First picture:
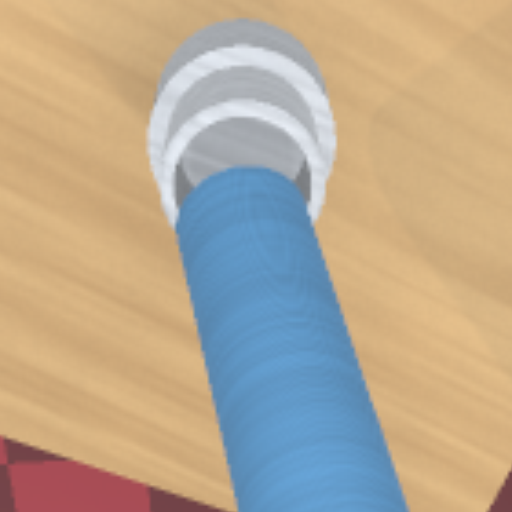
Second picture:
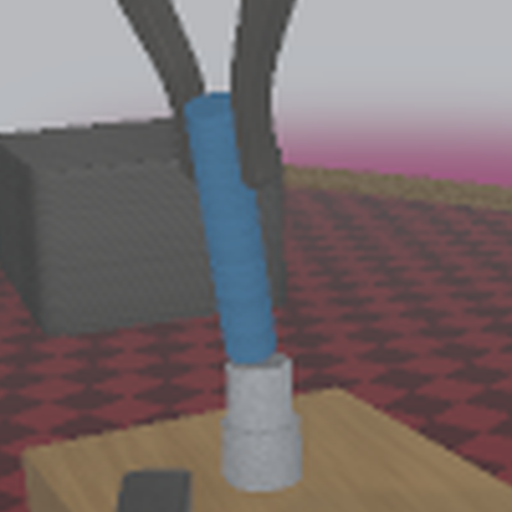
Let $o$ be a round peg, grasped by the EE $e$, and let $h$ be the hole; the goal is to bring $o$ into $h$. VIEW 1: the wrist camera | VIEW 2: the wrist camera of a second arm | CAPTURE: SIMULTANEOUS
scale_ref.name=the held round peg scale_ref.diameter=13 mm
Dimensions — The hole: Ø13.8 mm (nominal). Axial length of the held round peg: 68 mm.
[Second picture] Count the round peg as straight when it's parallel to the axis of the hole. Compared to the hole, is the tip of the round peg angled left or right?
Right.
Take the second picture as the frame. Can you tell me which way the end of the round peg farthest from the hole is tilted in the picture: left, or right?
Left
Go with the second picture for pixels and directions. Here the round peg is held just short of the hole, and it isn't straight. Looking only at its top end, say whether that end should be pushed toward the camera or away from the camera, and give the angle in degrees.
Away from the camera, 19°
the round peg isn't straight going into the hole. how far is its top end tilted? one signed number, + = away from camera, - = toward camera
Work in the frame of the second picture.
-19°
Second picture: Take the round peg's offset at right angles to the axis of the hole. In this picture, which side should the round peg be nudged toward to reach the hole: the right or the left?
It should be nudged toward the right.
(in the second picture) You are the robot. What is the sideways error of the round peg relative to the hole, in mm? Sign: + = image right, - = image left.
-1.8 mm
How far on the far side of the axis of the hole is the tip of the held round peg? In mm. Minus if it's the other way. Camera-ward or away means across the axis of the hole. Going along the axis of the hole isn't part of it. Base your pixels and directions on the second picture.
-1.7
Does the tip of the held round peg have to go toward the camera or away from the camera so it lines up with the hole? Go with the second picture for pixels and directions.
away
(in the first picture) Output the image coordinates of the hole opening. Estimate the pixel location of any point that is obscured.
x=242, y=186
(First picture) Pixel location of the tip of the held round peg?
x=241, y=223
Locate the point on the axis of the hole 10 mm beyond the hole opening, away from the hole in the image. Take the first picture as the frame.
x=242, y=217
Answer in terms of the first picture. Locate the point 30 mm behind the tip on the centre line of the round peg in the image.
x=300, y=434
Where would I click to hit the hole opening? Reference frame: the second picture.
x=258, y=361
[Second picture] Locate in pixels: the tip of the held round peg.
x=251, y=348
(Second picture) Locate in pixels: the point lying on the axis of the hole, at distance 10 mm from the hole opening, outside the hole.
x=257, y=323
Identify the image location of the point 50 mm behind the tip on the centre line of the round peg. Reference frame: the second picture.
x=224, y=174
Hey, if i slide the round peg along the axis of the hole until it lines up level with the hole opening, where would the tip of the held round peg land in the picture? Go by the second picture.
x=251, y=363
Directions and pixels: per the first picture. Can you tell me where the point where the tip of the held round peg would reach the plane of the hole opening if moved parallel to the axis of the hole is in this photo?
x=241, y=210
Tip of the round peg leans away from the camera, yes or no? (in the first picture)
No
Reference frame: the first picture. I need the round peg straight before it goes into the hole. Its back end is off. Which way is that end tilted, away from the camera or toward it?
Away from the camera.
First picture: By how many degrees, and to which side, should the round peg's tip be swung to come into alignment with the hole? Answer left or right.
9 degrees, right
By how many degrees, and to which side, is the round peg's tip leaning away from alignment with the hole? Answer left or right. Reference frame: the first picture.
9 degrees, left
